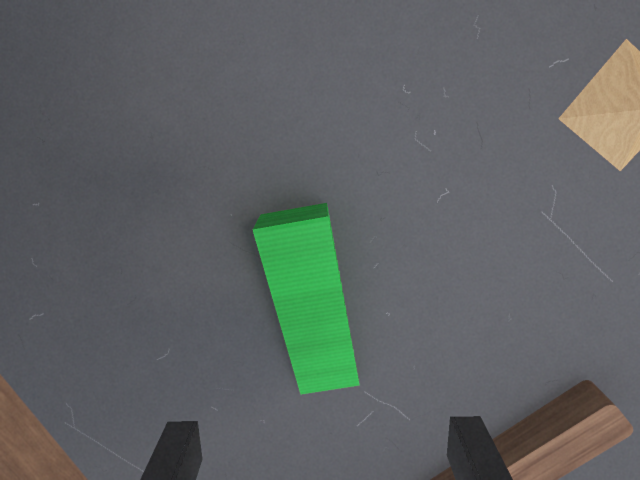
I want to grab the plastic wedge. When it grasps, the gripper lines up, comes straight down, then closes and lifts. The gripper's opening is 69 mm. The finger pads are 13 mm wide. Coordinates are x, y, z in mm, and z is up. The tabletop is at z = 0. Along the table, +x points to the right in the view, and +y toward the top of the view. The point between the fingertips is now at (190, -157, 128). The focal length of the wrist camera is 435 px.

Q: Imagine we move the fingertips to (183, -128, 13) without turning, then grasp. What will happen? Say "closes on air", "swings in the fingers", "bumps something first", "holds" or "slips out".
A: holds
